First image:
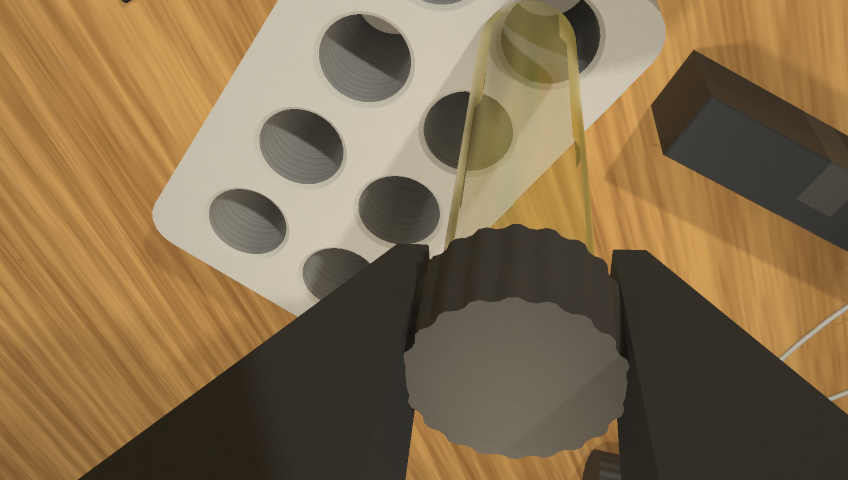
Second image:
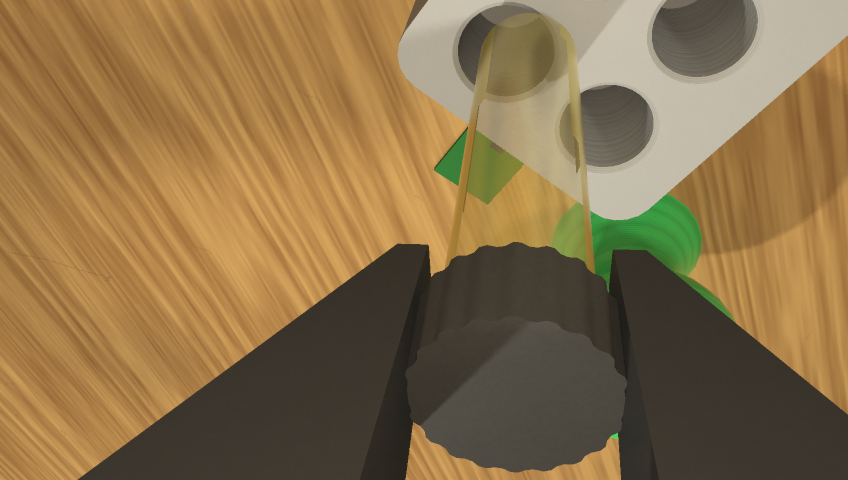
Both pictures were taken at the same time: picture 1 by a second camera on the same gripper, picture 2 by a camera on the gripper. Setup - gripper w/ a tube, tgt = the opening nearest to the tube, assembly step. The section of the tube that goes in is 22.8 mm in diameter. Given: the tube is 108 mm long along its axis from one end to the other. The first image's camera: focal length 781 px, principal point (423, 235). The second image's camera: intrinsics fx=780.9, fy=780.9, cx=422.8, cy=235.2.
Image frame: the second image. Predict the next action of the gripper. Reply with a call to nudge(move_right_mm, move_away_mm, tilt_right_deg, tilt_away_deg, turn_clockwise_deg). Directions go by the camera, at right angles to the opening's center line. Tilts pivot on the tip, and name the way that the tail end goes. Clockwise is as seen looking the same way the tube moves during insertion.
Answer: nudge(-5.4, 0.5, 0, 0, 0)
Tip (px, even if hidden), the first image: (526, 46)
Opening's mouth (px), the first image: (550, 40)
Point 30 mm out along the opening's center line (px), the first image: (551, 96)
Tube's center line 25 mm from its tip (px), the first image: (525, 93)
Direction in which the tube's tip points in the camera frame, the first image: [0.12, -0.58, 0.80]
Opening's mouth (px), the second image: (505, 54)
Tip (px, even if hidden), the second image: (528, 58)
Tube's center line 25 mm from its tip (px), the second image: (526, 105)
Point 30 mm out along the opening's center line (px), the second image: (500, 110)
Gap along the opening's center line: 3.1 mm
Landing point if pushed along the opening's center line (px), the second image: (528, 53)
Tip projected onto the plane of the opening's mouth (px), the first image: (527, 41)
